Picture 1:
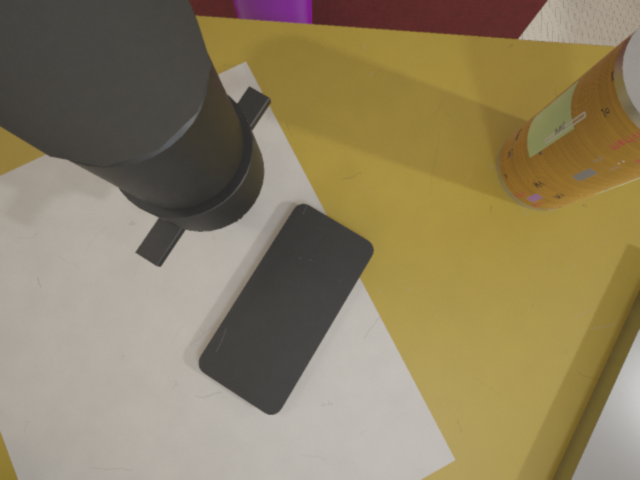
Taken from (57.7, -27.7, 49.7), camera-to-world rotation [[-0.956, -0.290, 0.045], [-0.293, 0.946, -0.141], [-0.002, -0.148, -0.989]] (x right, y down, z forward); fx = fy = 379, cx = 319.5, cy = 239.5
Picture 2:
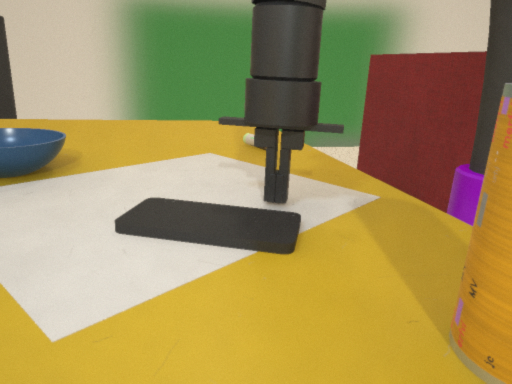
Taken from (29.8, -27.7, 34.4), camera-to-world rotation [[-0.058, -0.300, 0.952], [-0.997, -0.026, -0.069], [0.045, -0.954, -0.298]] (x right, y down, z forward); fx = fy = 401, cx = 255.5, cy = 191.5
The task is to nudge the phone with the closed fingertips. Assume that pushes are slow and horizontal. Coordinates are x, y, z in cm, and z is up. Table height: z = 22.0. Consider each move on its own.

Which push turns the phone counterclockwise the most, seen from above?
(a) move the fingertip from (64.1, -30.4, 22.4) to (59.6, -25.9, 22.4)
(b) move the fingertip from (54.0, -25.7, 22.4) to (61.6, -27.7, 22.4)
(b)

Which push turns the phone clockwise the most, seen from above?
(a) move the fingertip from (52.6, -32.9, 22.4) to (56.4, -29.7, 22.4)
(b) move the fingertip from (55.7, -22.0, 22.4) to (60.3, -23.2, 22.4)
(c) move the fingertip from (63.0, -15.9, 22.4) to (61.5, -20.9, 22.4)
(b)

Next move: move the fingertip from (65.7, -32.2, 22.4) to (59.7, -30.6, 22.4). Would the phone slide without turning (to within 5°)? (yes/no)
no

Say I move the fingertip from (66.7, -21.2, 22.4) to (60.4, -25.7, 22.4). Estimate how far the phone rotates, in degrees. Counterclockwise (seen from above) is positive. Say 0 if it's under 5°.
17

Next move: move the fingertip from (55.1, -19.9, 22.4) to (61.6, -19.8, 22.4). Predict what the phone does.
It slides, and turns clockwise by about 25° (seen from above).

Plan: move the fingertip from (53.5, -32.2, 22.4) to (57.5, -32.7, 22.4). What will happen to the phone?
It slides, and turns counterclockwise by about 20° (seen from above).

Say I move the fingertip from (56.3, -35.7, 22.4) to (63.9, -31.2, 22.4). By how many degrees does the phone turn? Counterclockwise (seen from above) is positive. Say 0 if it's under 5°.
31

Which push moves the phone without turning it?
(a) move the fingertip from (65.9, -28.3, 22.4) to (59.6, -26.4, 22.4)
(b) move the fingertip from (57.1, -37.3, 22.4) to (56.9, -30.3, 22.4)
(a)
